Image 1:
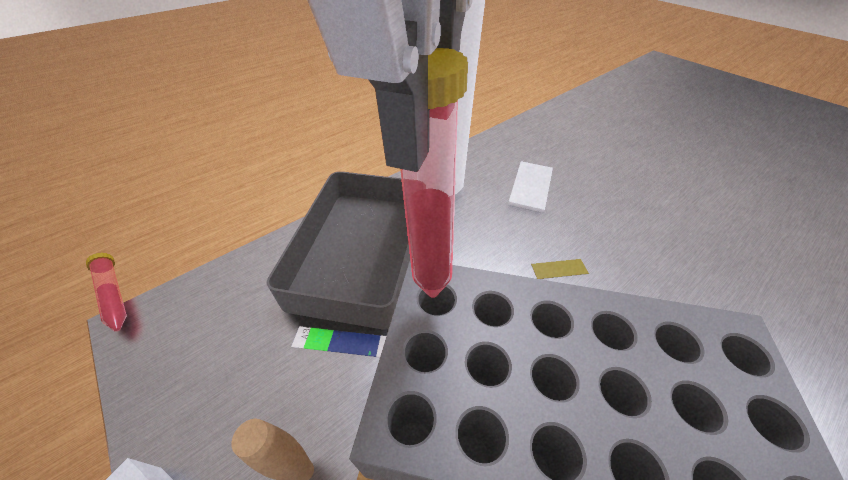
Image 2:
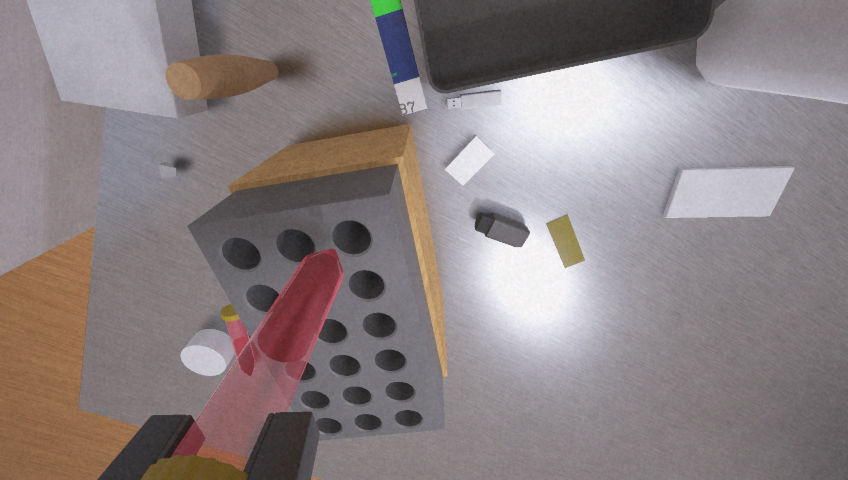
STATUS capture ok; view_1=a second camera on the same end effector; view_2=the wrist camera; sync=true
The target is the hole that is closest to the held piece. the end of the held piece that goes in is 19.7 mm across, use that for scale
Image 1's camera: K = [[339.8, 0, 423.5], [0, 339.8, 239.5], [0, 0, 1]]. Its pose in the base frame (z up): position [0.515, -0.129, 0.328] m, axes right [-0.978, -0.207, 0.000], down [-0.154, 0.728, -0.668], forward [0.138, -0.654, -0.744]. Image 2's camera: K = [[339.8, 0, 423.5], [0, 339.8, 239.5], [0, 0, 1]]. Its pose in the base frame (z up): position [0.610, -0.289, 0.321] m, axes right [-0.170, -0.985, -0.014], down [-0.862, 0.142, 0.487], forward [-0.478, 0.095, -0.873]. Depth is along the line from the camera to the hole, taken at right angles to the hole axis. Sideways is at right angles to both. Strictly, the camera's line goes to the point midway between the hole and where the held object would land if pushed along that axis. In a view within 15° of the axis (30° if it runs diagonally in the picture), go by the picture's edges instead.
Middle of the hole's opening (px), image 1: (436, 298)
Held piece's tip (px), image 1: (432, 293)
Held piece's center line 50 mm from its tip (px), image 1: (430, 226)
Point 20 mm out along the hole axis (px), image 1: (437, 277)
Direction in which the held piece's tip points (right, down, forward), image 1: [0.04, 0.68, 0.73]
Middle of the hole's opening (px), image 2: (351, 238)
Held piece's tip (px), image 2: (331, 252)
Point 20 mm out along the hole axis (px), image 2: (342, 258)
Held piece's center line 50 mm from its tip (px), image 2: (296, 317)
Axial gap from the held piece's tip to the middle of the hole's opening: 14 mm
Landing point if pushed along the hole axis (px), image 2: (338, 238)
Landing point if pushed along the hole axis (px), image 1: (432, 307)
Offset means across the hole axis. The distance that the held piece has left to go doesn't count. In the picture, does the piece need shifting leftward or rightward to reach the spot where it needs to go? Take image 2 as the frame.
It needs shifting rightward.
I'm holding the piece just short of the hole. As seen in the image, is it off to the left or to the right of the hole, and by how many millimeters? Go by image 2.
To the left, 6 mm
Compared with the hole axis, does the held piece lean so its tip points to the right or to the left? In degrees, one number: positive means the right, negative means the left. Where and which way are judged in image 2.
+1.3
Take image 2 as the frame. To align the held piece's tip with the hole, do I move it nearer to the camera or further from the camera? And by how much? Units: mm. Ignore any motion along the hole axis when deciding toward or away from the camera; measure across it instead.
Nearer, 3 mm
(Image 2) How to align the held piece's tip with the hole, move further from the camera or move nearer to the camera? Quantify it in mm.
Nearer, 3 mm
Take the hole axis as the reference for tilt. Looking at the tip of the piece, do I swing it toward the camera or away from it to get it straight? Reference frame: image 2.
Toward
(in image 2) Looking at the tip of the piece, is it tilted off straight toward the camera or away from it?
Away
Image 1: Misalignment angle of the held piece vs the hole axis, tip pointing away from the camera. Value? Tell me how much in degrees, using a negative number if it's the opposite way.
-0.6
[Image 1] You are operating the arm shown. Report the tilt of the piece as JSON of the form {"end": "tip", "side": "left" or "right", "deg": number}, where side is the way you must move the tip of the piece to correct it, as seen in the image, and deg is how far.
{"end": "tip", "side": "left", "deg": 2.4}
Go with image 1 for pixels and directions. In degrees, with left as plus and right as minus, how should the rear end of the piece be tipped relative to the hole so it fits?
-2.4°
